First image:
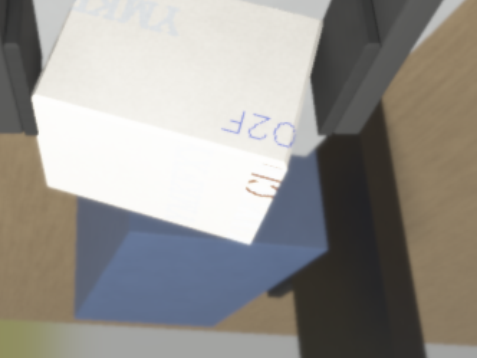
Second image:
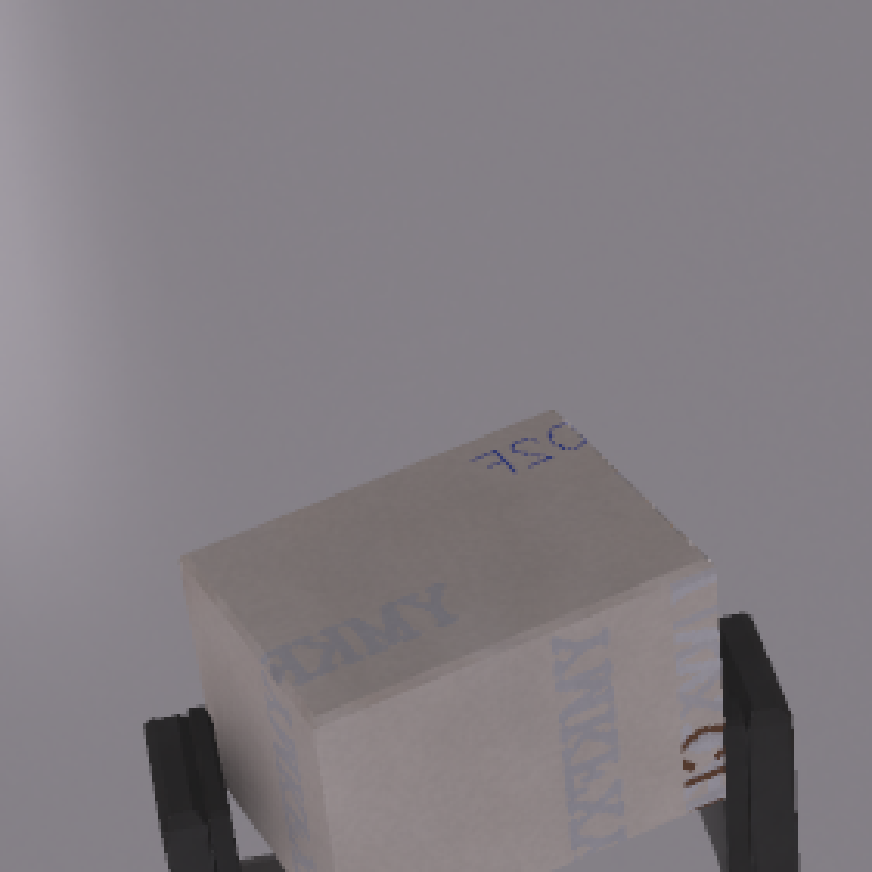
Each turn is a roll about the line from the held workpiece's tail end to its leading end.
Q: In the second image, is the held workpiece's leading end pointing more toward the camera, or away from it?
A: toward

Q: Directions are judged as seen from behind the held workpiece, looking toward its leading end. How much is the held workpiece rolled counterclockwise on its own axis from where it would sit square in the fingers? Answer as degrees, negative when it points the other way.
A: -18

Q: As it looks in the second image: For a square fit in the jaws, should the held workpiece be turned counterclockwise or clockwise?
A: clockwise

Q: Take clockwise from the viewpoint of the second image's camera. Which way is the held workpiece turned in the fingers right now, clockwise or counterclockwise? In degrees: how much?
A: 18 degrees counterclockwise
